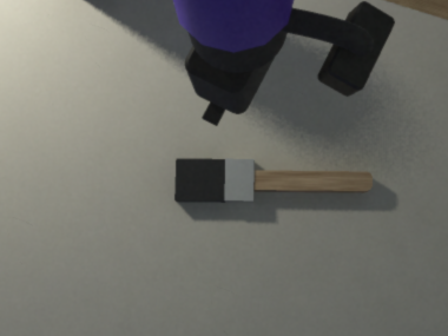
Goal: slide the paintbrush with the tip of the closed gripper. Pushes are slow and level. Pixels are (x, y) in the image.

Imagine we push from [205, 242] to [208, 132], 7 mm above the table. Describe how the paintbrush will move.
It slides, and turns clockwise by about 40° (seen from above).
